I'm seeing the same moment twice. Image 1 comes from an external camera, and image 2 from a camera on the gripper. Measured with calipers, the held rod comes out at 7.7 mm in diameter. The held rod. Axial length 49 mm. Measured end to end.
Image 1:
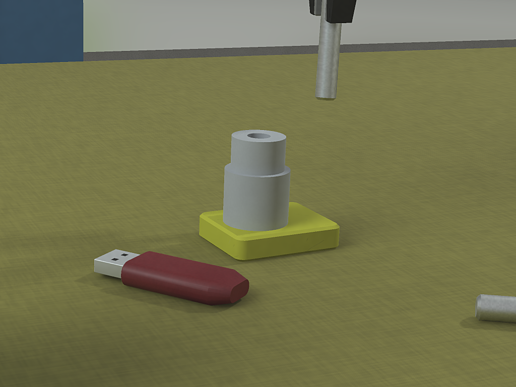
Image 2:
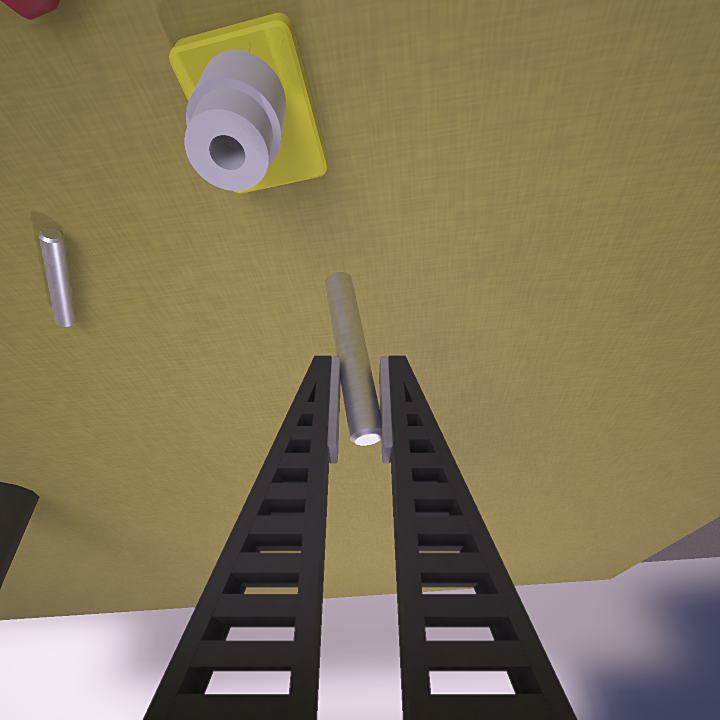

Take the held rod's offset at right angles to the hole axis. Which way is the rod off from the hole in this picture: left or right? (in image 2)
right

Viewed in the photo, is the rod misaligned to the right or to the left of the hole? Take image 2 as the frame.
Right

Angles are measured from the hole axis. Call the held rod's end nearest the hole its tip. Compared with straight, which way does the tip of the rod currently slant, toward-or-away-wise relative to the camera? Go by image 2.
Toward the camera

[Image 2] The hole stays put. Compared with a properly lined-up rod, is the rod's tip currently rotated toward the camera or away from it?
The tip is rotated 2° toward the camera.

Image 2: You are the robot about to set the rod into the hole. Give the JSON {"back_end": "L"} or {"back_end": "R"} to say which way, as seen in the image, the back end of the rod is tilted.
{"back_end": "R"}

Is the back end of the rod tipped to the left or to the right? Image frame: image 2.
right

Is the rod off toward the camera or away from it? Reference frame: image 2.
away

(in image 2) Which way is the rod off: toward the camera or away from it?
Away from the camera, 26.4 mm.

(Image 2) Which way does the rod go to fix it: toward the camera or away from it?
Toward the camera, 26.4 mm.
